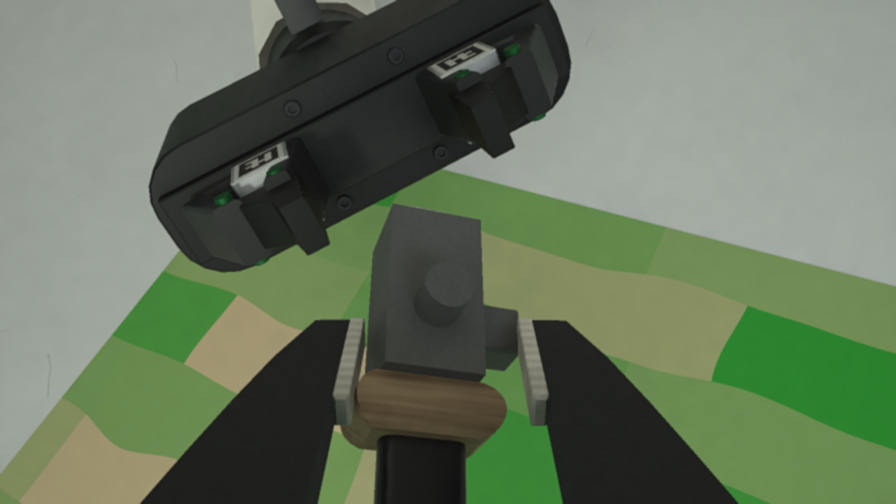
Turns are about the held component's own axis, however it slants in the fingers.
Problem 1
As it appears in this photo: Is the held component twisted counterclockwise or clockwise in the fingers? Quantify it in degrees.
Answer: 17 degrees clockwise
